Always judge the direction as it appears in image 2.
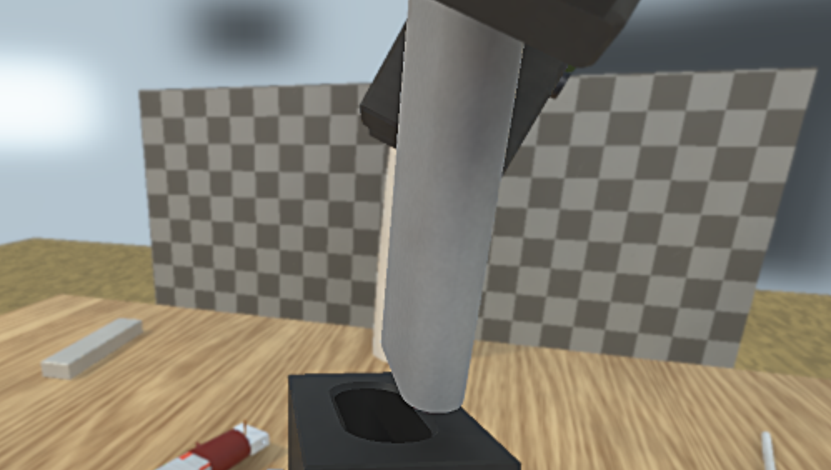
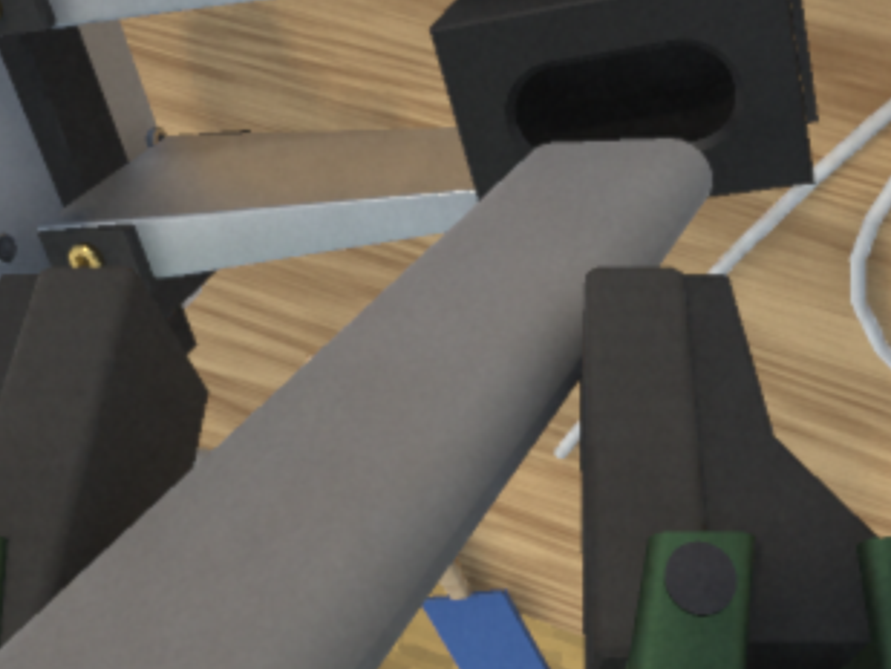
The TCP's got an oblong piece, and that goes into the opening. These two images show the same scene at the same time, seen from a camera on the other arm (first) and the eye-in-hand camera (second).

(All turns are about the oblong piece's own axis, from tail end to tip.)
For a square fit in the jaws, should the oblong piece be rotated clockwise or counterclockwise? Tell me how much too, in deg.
Clockwise, 14.3°
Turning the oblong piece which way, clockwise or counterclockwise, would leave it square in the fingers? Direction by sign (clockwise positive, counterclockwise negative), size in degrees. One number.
+14.3
